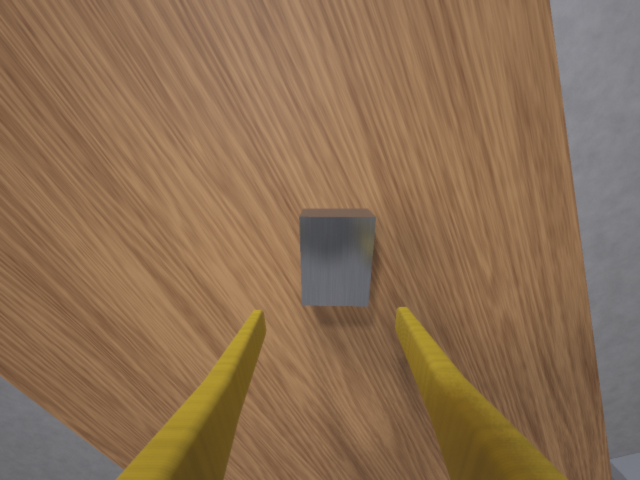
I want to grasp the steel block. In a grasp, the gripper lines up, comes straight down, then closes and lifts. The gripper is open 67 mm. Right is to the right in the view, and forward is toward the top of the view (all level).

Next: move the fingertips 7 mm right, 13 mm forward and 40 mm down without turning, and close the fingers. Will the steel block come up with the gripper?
Yes
